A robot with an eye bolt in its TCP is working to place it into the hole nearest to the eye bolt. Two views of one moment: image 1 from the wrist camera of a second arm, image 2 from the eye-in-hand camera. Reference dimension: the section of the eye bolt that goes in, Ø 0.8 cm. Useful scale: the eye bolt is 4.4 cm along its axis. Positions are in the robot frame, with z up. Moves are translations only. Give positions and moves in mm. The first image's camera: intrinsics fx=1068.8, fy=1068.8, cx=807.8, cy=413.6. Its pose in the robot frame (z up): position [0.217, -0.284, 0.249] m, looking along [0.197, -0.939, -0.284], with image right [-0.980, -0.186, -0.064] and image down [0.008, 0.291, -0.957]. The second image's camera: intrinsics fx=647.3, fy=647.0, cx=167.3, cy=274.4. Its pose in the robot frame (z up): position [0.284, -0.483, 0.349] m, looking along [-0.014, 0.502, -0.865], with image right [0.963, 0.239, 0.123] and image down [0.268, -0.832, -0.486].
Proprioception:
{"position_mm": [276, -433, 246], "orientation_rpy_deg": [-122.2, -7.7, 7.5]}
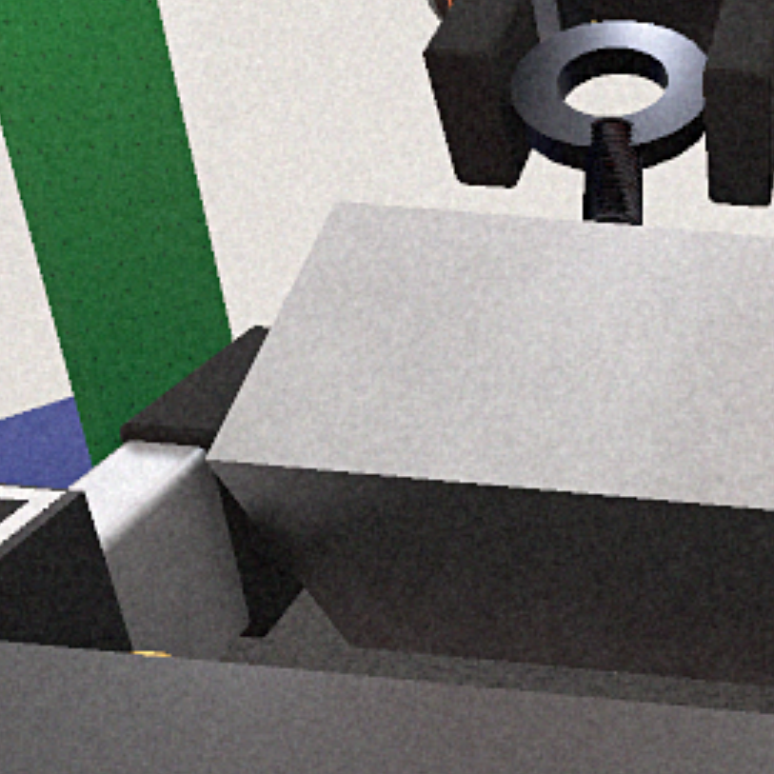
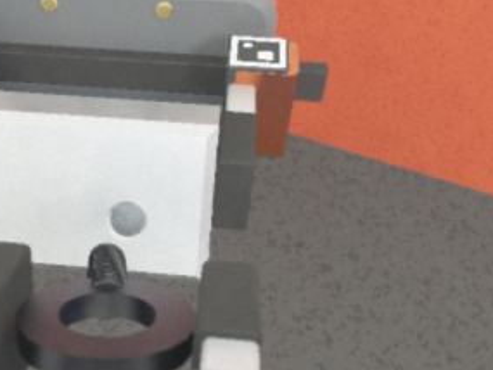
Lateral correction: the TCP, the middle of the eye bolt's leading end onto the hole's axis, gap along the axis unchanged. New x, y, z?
[277, -432, 248]
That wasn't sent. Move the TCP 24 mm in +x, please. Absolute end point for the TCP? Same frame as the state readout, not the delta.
[300, -433, 246]
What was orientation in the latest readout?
[-122.2, -7.7, 7.5]
